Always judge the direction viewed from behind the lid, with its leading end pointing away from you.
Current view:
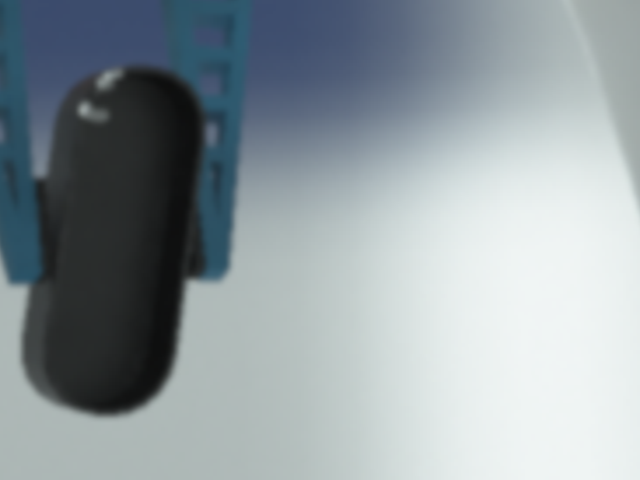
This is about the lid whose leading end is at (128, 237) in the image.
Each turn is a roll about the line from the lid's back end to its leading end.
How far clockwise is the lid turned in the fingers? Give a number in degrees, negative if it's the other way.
-5.9
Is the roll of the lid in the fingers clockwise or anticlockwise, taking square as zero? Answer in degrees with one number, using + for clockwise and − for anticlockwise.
-5.9
